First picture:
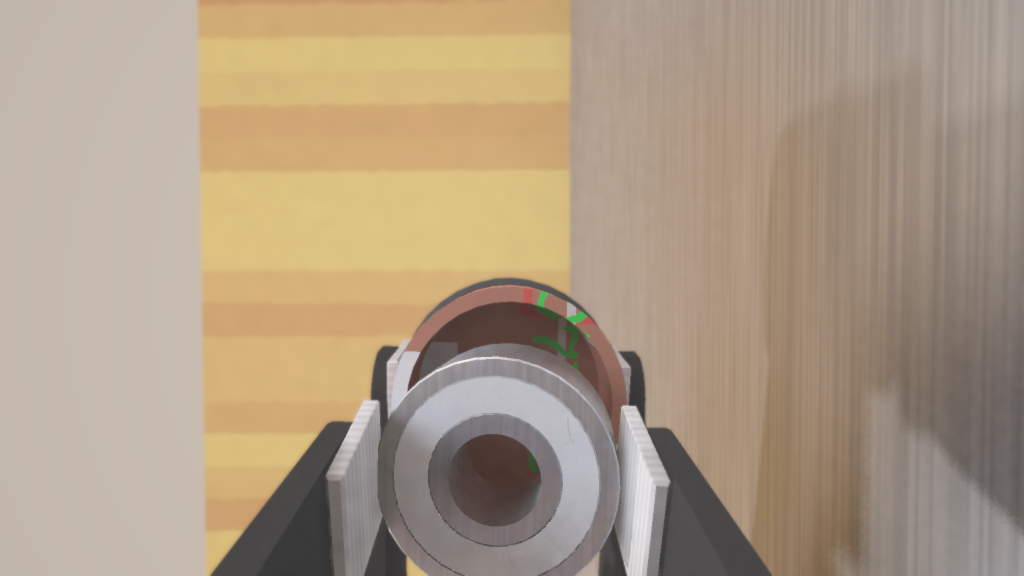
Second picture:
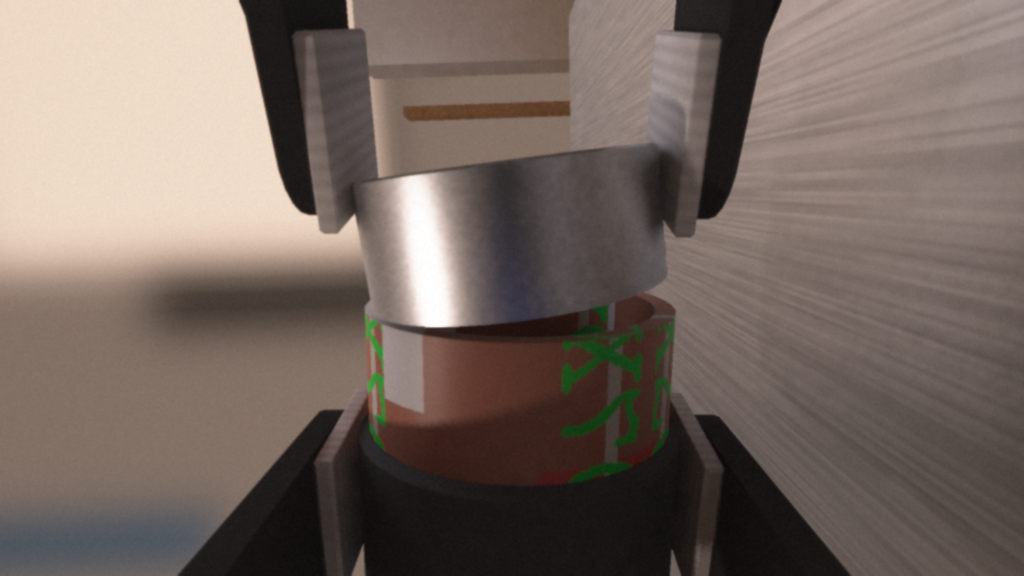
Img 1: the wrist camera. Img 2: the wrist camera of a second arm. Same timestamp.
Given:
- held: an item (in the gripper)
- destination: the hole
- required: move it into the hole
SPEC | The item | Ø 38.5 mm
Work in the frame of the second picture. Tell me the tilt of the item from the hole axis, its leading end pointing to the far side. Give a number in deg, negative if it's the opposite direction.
1
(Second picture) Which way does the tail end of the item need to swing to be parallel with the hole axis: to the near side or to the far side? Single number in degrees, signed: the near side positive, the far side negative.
-1
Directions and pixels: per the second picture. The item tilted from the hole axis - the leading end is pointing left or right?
right
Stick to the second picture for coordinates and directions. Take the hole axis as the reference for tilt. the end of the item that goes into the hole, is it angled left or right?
right
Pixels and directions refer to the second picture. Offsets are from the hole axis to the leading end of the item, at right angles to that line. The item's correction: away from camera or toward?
Away from the camera.
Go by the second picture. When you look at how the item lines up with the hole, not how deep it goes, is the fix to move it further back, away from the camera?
Yes
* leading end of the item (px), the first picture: (507, 448)
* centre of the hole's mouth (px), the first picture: (509, 404)
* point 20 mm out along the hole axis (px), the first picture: (510, 433)
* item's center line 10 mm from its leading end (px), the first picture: (499, 467)
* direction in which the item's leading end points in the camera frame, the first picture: [0.12, -0.05, 0.99]
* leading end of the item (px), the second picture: (518, 285)
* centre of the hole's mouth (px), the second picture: (520, 302)
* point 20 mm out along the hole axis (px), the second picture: (521, 162)
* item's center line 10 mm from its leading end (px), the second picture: (509, 210)
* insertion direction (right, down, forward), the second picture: [-0.01, 0.98, 0.19]
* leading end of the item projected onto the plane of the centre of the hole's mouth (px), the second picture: (518, 313)
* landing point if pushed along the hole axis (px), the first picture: (507, 442)
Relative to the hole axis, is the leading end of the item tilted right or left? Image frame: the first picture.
right
